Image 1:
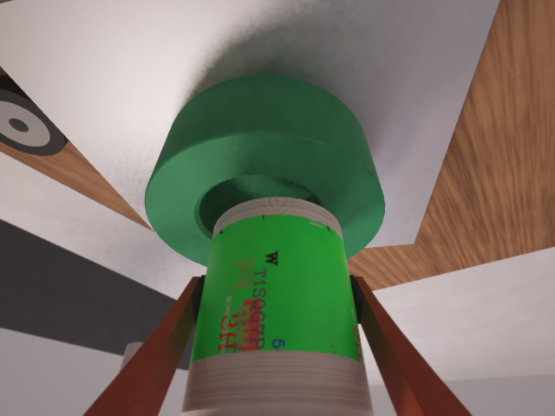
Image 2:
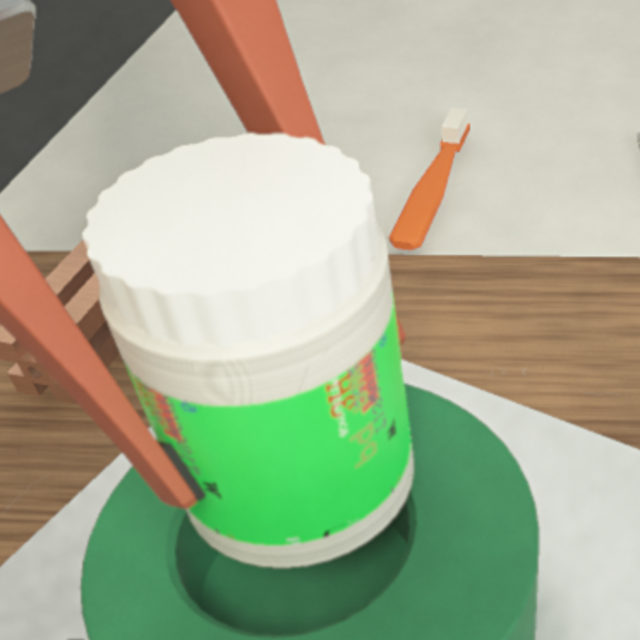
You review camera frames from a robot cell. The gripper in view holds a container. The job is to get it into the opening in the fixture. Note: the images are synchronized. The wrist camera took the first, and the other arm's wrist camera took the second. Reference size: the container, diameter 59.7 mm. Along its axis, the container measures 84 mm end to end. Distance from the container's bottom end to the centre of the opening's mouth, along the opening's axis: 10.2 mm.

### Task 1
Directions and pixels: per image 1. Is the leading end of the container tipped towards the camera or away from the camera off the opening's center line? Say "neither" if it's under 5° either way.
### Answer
neither

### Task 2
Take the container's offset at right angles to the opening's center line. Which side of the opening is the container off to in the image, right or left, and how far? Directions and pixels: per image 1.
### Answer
Right, 8.3 mm

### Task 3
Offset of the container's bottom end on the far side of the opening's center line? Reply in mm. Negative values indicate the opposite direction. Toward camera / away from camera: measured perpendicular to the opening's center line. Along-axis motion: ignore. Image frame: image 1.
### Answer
-3.3

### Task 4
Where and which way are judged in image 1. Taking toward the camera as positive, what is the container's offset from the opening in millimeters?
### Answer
3.3 mm
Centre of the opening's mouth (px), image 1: (261, 222)
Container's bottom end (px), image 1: (277, 235)
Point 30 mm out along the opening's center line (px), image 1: (258, 276)
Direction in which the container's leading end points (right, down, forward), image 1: [0.00, -0.77, 0.64]
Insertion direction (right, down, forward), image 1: [0.01, -0.78, 0.63]
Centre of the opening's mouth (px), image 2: (291, 526)
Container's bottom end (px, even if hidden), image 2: (301, 477)
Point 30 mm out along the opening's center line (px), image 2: (270, 452)
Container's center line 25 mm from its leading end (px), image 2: (284, 411)
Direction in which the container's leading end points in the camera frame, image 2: [0.05, 0.69, 0.72]
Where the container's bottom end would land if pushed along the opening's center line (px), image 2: (307, 501)
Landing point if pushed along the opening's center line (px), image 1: (277, 218)

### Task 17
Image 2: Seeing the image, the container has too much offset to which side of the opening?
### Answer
The right

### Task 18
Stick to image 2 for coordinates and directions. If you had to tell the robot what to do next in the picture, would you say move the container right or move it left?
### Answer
I'd say move it left.
